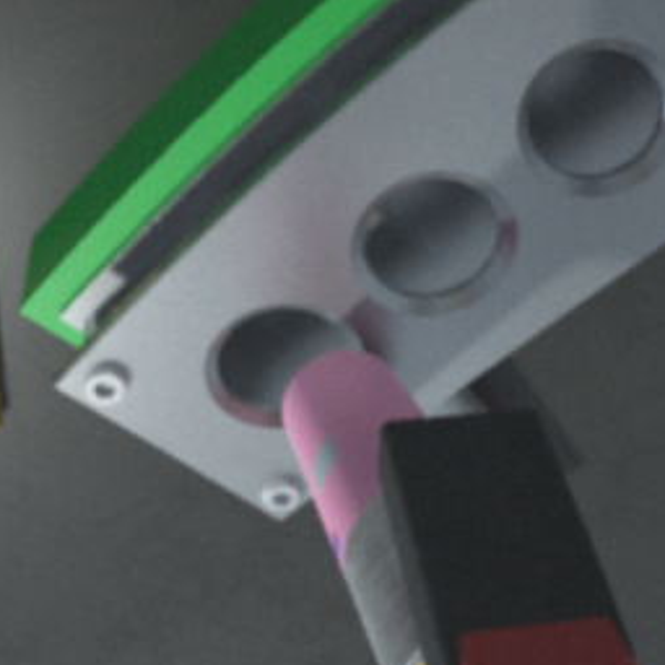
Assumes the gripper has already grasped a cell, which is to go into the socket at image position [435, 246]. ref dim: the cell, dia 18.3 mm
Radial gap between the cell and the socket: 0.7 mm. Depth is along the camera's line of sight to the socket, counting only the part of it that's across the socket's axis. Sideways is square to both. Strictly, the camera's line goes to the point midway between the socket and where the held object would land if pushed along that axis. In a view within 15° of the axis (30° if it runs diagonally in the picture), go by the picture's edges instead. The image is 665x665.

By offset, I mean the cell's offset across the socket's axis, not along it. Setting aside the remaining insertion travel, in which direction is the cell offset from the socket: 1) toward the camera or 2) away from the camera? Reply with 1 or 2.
2

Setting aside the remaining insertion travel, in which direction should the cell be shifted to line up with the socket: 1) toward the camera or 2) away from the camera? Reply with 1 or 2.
1

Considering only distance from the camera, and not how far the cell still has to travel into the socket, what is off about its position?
It is too far from the camera

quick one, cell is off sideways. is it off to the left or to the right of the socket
to the left

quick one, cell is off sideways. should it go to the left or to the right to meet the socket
to the right

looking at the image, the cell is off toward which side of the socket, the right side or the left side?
the left side

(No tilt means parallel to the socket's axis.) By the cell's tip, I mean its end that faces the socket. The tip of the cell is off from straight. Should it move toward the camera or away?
toward

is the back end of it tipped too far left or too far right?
right

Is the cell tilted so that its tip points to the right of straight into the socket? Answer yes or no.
no

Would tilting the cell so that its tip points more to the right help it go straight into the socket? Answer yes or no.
yes
